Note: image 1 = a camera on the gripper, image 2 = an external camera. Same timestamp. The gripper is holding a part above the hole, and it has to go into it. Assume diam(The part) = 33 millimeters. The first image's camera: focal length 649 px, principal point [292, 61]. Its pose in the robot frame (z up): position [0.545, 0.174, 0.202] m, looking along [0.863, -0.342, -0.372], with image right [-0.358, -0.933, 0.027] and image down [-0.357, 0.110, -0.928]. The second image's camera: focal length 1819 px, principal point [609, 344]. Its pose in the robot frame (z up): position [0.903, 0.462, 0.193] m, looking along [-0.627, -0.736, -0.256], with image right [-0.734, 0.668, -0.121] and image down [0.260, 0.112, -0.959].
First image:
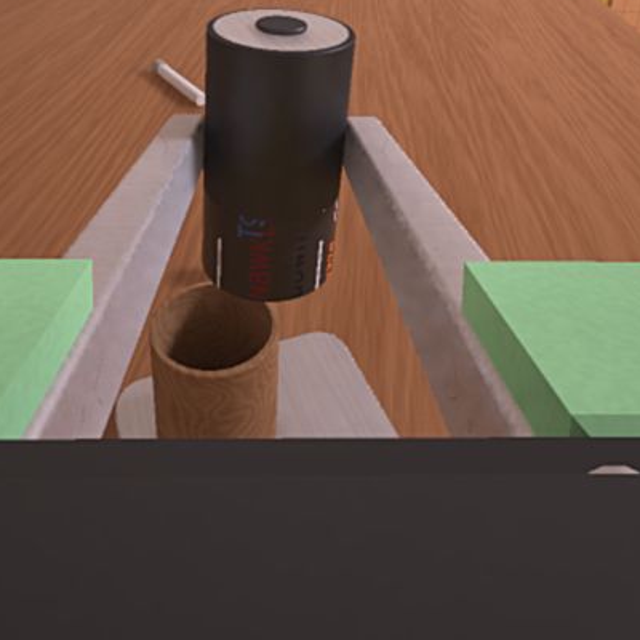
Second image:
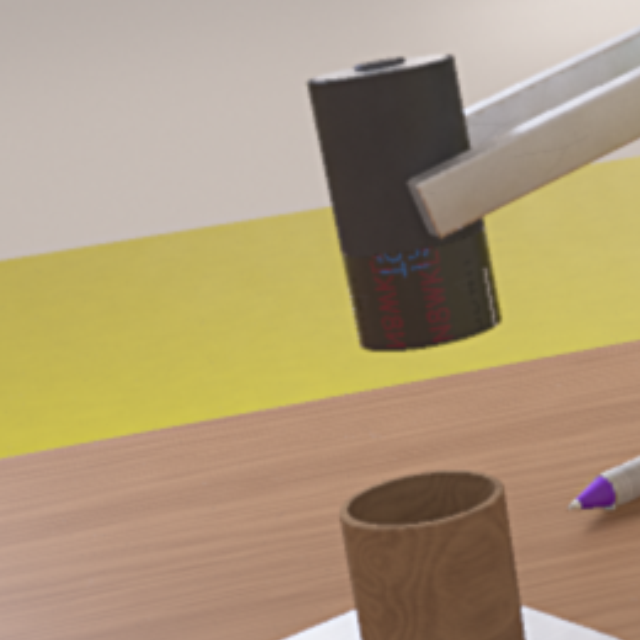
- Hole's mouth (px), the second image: [421, 497]
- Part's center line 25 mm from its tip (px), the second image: [410, 226]
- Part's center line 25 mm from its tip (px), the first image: [272, 171]
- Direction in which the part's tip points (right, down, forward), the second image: [0.16, 0.96, 0.23]

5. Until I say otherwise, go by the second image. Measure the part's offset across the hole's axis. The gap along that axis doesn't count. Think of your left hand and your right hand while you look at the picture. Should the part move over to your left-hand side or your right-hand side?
It should move over to the left-hand side.

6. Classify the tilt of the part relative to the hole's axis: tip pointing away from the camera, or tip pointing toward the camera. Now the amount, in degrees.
2° toward

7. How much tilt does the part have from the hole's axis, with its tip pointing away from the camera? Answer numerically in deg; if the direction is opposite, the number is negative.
-2

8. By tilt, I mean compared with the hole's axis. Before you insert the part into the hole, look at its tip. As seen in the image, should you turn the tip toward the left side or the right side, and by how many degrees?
The left side, 2 degrees

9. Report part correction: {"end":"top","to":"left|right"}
{"end":"top","to":"right"}
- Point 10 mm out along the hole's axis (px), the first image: [214, 296]
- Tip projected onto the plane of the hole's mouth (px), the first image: [265, 356]
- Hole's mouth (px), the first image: [214, 324]
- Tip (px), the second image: [431, 333]

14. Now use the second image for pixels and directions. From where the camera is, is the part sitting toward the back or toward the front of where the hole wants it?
back

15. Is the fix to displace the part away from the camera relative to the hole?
No
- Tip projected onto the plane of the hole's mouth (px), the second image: [451, 468]
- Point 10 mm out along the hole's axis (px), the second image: [415, 455]
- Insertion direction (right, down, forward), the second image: [0.12, 0.96, 0.26]
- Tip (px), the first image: [267, 258]
